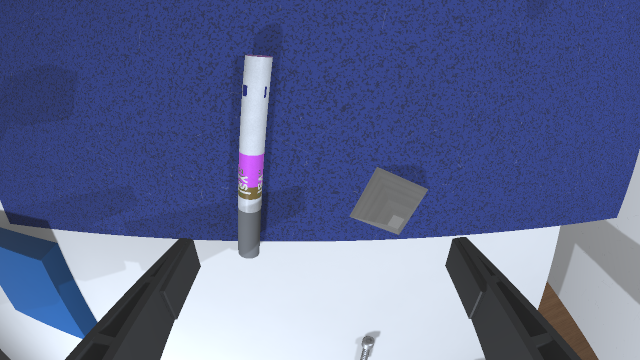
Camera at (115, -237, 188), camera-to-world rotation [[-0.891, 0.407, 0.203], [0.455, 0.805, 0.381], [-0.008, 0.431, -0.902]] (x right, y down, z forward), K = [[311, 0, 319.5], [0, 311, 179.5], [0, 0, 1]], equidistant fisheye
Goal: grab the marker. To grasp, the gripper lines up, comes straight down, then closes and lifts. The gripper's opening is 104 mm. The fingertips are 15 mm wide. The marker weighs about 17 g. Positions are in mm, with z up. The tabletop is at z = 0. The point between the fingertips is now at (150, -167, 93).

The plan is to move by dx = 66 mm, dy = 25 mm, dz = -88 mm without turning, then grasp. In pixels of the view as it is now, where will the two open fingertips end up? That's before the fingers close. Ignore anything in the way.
(192, 230) and (328, 233)

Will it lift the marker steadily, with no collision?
Yes.
